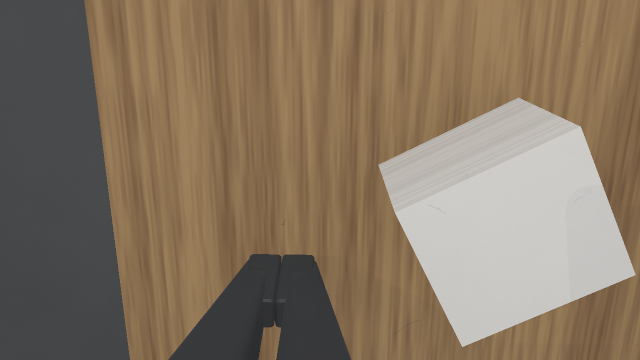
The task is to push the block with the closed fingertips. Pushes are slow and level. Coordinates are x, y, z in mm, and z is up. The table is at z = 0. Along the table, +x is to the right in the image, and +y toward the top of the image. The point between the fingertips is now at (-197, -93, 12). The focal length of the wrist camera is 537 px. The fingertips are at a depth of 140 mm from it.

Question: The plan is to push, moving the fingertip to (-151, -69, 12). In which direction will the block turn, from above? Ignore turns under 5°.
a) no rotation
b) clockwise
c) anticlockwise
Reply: b

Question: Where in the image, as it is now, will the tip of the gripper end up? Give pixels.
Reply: (467, 179)

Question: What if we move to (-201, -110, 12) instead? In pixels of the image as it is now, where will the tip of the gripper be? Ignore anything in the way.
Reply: (269, 323)

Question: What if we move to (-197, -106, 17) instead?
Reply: (282, 318)
